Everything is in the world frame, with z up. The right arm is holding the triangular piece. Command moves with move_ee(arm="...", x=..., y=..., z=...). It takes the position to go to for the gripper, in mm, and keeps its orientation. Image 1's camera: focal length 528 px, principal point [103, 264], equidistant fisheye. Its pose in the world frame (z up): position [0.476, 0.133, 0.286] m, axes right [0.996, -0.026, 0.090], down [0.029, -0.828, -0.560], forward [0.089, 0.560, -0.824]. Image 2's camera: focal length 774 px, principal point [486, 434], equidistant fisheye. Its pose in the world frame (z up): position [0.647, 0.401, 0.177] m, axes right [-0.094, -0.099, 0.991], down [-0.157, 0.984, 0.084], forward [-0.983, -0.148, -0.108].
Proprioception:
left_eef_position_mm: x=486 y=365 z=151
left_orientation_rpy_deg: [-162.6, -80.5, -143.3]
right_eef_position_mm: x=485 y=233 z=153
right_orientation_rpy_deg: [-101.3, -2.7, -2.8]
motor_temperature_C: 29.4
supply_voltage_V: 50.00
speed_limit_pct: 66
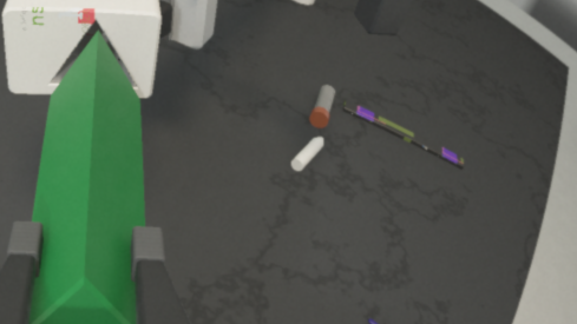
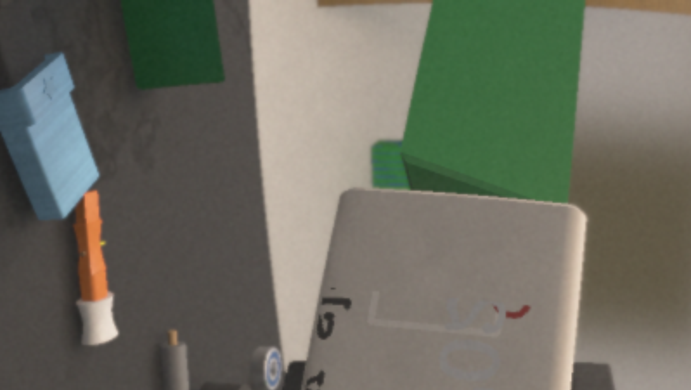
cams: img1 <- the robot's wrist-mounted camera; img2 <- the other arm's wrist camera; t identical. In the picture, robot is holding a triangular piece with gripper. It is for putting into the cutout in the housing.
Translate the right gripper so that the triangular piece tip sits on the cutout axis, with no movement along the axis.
move_ee(arm="right", x=484, y=233, z=151)
